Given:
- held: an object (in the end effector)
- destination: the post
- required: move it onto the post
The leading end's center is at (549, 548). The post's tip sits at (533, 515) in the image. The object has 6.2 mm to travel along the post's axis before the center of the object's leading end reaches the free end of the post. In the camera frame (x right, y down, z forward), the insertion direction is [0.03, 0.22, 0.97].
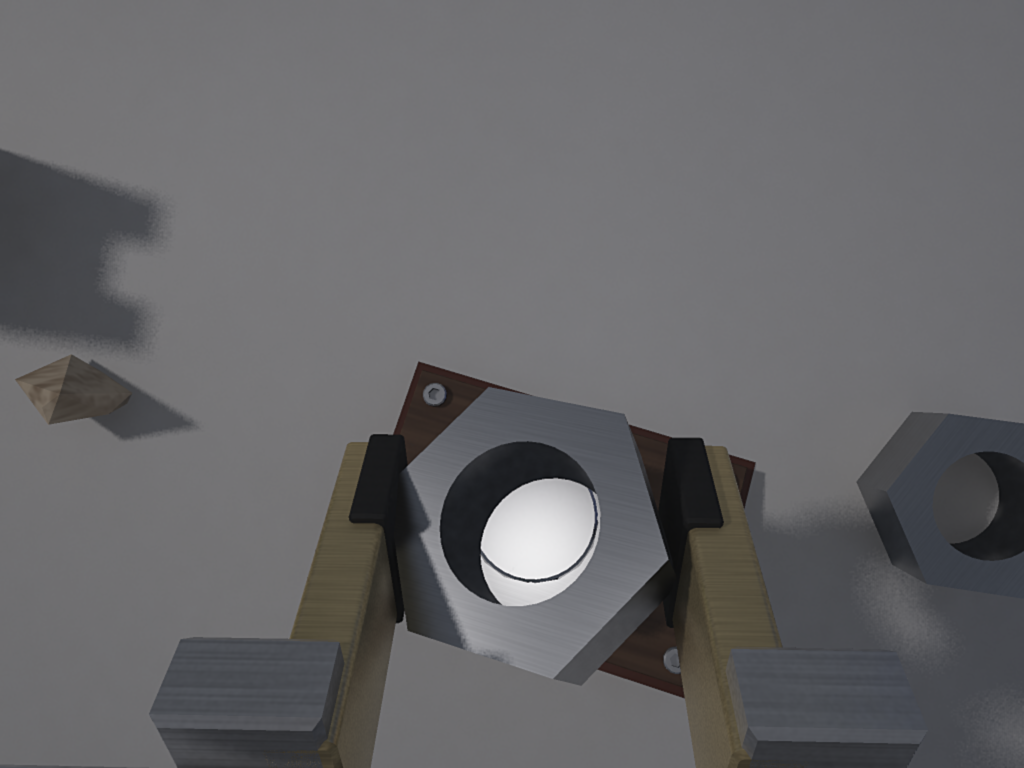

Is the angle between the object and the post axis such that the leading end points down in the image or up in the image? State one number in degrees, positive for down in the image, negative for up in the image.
11

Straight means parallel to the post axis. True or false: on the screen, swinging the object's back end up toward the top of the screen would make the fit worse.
True

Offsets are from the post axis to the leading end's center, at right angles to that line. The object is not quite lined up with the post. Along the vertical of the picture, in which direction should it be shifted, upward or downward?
Upward

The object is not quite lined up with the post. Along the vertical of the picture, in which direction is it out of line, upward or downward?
Downward

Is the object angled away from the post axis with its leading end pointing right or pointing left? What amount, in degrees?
14° right

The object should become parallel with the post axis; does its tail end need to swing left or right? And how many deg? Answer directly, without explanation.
14° right

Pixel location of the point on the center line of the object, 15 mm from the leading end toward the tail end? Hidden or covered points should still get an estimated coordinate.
(527, 528)

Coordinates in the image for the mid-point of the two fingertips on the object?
(535, 490)

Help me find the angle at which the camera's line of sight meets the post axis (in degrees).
3

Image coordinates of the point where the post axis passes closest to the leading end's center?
(533, 514)

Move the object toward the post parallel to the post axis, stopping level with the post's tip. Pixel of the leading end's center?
(548, 548)

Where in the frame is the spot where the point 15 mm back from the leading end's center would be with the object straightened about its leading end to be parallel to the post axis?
(550, 547)
